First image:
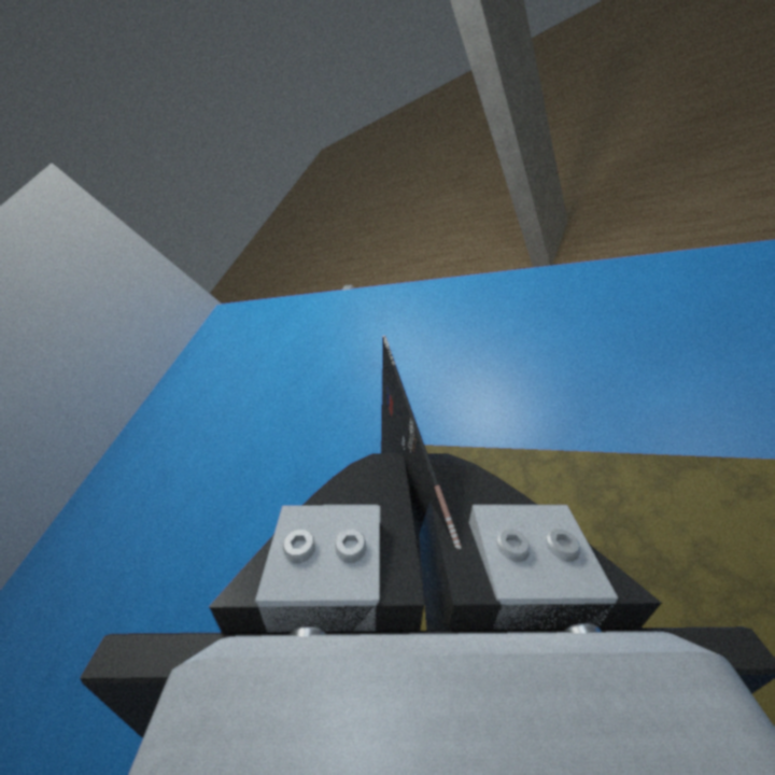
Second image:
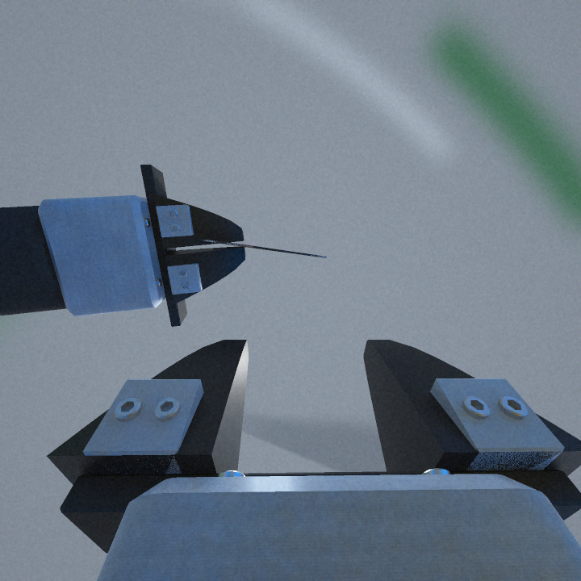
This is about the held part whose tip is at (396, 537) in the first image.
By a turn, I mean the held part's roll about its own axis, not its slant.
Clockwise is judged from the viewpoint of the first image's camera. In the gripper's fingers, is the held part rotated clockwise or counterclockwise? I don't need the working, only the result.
counterclockwise

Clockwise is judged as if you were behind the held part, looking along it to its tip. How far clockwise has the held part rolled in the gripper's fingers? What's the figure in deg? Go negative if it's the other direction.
-13.5

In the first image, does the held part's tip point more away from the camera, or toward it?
away

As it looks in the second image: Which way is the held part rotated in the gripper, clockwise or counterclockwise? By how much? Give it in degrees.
clockwise, 13.5°
